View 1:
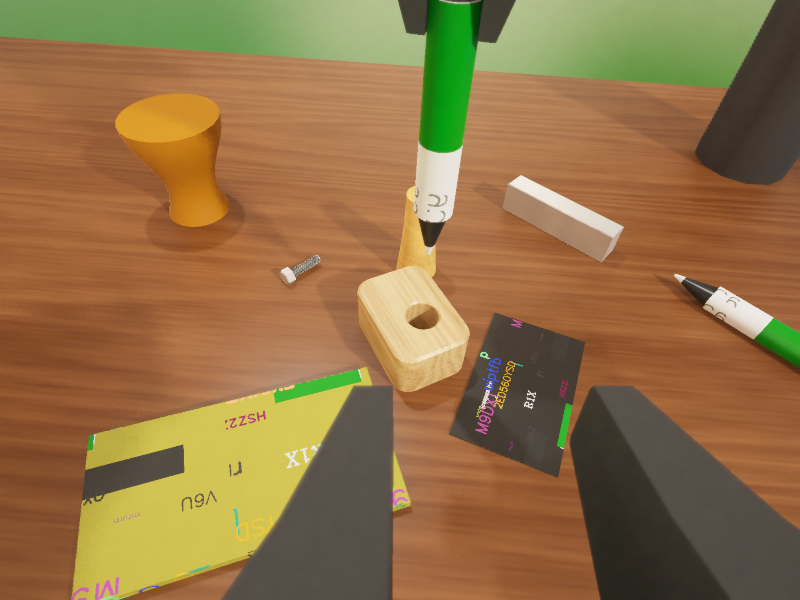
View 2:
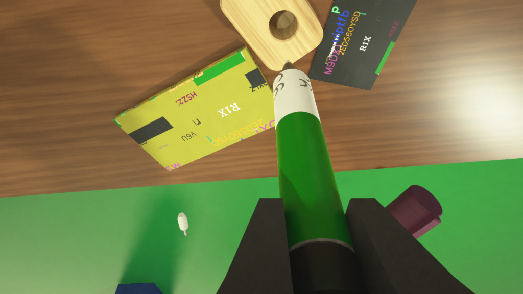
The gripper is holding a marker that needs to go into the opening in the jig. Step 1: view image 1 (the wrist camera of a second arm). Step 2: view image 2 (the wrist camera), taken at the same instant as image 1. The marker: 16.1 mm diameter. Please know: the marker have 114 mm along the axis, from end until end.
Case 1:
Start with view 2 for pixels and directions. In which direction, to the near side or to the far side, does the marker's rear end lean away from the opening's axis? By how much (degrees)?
0 deg
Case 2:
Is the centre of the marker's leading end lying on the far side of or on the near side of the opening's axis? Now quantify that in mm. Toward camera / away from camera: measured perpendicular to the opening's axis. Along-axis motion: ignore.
far side, 2 mm
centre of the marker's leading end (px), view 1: (428, 253)
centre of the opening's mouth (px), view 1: (422, 314)
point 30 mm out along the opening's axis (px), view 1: (426, 274)
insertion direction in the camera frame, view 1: [-0.04, 0.66, 0.75]
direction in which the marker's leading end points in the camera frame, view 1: [-0.04, 0.66, 0.75]
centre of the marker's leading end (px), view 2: (287, 61)
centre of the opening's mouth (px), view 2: (283, 26)
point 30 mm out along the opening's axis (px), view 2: (286, 45)
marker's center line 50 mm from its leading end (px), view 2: (296, 120)
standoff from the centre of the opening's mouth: 45 mm
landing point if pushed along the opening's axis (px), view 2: (282, 29)
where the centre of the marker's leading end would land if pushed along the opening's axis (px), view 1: (421, 317)
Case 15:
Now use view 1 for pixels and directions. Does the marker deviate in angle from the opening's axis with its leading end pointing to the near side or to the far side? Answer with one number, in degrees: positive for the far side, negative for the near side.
0
